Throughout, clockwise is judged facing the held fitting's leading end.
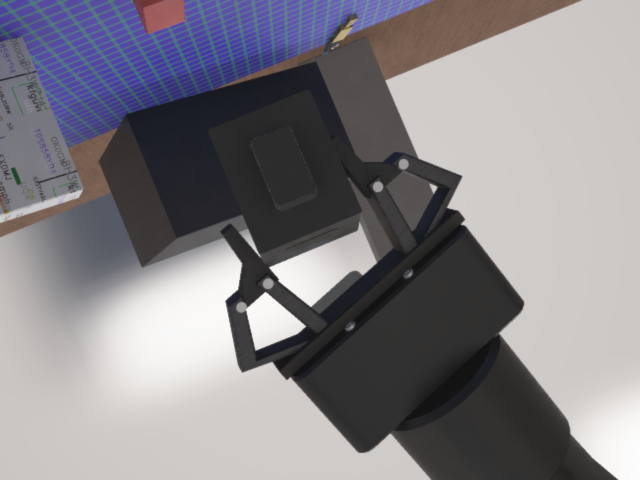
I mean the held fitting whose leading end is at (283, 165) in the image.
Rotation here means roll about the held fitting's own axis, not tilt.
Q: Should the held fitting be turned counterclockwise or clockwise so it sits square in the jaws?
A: counterclockwise

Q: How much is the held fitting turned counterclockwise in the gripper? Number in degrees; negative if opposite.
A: -19
